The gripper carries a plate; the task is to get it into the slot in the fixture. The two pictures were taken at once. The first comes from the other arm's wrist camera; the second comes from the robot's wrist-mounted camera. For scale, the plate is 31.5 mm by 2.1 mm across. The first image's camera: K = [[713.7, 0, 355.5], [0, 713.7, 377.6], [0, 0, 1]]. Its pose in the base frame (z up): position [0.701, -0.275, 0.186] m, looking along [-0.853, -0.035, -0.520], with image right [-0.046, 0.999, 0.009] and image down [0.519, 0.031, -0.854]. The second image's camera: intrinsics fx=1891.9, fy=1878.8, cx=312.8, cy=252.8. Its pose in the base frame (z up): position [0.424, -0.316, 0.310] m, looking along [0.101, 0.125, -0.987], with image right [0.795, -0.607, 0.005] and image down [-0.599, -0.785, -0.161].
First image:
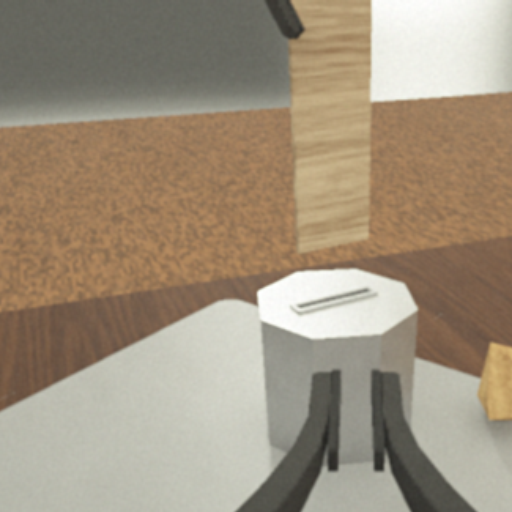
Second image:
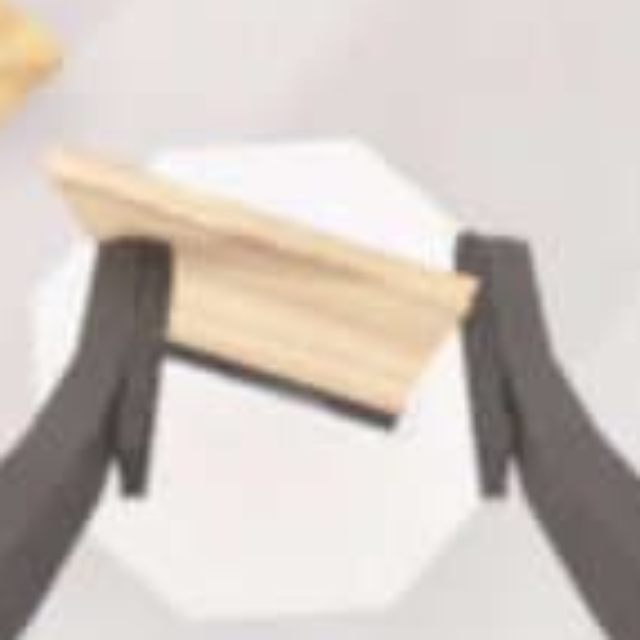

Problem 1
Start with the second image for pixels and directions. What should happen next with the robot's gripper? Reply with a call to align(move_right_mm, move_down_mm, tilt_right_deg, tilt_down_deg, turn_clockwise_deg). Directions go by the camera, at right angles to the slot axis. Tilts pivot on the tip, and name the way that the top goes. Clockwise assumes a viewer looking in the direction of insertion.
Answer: align(0.0, -0.4, 0, 0, 0)

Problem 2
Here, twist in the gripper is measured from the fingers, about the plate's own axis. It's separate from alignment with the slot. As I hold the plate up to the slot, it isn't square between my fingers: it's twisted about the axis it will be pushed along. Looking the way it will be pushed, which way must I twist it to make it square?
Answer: Counterclockwise
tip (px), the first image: (333, 245)
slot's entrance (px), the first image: (334, 297)
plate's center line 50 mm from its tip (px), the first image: (332, 111)
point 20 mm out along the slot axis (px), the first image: (334, 250)
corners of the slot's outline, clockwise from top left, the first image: (295, 304), (366, 286), (372, 290), (300, 308)
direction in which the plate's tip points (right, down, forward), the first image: [-0.01, 0.85, 0.52]
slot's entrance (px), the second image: (278, 377)
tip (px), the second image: (275, 363)
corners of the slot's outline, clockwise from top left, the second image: (162, 321), (405, 402), (394, 434), (151, 352)
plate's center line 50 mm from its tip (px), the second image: (268, 308)
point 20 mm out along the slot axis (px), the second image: (275, 361)
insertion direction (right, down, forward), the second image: [0.00, 0.16, 0.99]
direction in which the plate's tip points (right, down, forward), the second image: [-0.01, 0.16, 0.99]
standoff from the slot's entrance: 22.2 mm
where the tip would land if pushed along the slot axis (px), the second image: (277, 380)
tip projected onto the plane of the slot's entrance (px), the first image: (333, 296)
